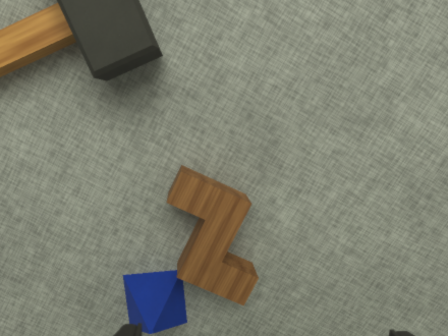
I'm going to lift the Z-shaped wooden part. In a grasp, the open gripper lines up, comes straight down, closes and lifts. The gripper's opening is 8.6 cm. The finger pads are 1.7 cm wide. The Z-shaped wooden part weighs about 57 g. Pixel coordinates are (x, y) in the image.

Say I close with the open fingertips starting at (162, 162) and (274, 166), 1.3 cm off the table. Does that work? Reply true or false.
false
